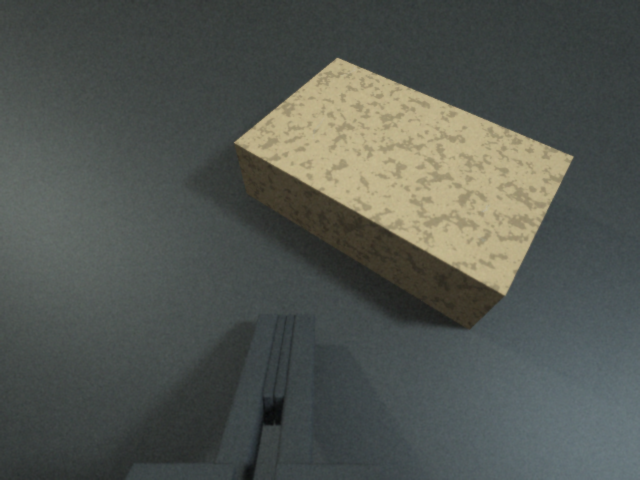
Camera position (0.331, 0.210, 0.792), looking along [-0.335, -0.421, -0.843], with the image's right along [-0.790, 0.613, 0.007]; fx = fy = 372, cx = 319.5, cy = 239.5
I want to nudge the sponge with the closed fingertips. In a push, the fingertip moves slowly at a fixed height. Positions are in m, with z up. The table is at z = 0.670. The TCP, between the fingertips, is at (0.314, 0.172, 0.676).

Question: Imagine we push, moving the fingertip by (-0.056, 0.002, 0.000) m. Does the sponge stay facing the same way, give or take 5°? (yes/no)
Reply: no

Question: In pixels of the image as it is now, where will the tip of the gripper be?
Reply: (414, 241)

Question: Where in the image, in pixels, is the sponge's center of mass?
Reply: (395, 176)

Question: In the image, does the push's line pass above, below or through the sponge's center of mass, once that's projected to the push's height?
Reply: Below it
